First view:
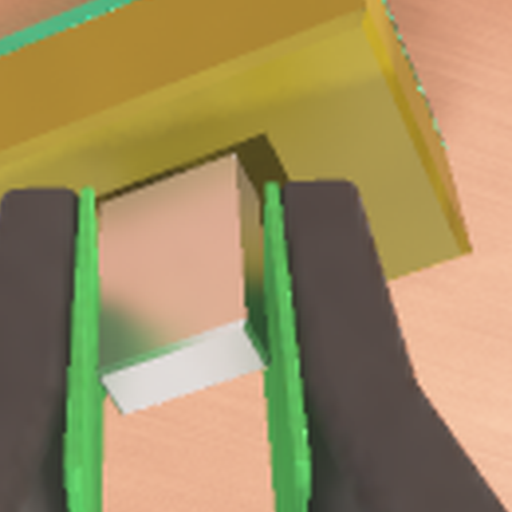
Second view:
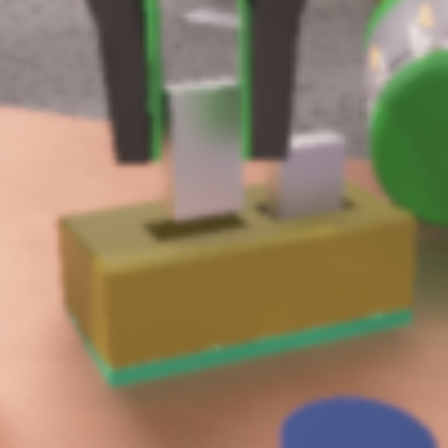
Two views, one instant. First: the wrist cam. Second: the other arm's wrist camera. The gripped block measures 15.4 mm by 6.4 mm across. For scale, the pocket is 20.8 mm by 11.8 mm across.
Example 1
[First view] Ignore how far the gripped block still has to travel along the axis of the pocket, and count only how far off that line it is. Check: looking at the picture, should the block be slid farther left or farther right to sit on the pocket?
Farther right

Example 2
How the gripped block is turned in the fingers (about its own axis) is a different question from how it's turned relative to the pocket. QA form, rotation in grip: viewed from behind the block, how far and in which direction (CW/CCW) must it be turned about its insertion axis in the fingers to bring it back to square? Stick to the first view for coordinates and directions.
23° CW

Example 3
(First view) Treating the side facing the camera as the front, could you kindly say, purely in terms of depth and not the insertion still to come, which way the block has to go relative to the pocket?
Toward the back

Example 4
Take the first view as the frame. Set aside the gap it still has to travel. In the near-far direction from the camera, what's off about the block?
It's too near the camera.
